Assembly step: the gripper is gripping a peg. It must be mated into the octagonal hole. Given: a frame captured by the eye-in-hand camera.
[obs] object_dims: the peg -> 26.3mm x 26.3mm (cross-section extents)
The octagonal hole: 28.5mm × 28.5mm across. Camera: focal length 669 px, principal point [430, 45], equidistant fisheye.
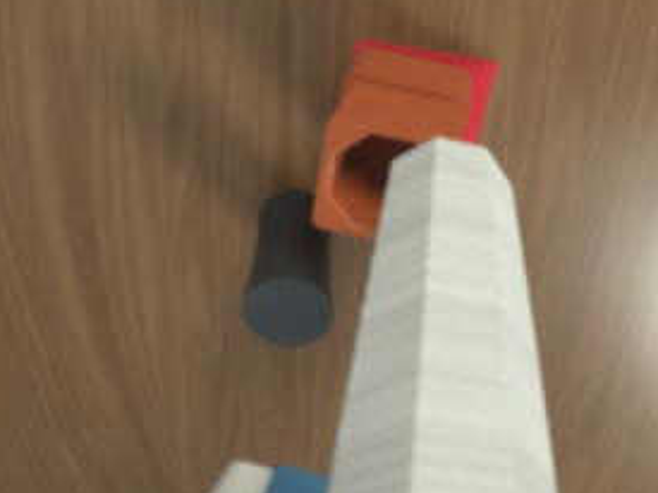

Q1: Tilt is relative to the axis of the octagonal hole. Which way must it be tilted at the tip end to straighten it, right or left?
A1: right
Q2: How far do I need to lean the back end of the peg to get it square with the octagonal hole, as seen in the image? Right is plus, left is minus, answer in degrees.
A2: -2°
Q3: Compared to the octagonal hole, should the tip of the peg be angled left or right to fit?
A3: Right.
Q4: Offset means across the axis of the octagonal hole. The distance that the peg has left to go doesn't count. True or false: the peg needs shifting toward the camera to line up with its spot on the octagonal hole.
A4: False
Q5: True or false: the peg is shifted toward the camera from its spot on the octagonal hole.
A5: True
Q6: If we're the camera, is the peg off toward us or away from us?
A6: toward us
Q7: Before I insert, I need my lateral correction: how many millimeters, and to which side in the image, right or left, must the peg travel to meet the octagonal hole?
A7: 15.2 mm, left
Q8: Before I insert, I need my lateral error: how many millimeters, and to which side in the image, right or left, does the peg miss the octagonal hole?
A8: 15.2 mm, right
